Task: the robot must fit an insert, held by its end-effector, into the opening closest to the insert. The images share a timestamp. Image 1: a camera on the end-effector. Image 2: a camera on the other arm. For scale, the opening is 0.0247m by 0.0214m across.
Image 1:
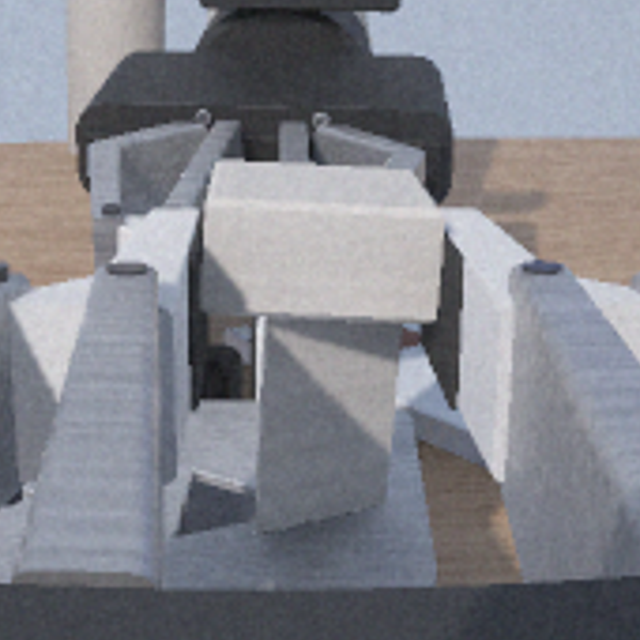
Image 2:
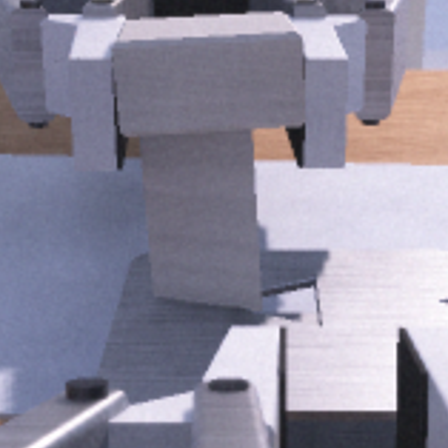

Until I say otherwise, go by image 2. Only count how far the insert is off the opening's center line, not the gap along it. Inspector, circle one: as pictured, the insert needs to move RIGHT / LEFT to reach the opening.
Right
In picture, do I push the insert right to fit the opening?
Yes
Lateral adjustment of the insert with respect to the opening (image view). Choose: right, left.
Right
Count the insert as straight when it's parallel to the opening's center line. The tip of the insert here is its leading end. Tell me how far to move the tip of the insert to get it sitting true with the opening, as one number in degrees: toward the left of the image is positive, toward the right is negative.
3.1°
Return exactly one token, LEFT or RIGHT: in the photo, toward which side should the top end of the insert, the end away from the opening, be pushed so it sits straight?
RIGHT
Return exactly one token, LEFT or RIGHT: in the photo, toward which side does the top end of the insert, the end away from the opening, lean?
LEFT
